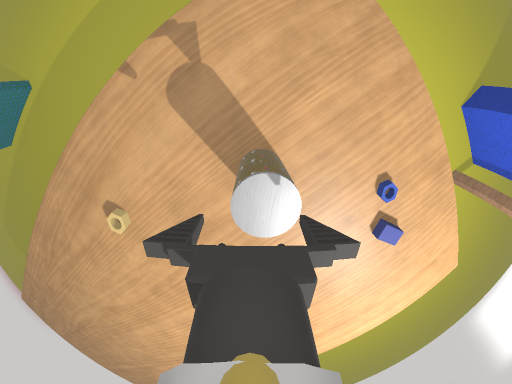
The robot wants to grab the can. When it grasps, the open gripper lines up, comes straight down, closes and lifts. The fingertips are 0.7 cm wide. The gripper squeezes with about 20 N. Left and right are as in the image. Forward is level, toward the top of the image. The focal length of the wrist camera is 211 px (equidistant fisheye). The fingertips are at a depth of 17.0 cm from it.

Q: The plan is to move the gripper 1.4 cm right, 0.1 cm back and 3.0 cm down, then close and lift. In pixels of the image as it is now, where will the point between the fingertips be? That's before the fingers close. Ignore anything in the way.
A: [266, 204]

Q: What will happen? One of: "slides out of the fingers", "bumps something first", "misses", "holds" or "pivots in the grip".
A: holds

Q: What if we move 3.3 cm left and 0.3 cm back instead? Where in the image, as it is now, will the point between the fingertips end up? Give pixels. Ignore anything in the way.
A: [211, 221]

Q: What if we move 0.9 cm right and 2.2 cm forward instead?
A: [262, 193]

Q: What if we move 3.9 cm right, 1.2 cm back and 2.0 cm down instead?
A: [293, 219]

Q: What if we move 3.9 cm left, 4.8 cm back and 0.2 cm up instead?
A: [209, 264]

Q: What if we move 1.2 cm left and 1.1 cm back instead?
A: [237, 231]

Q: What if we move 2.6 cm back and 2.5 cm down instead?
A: [252, 229]

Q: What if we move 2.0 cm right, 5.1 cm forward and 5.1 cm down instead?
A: [272, 145]

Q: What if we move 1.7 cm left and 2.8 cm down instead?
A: [234, 204]
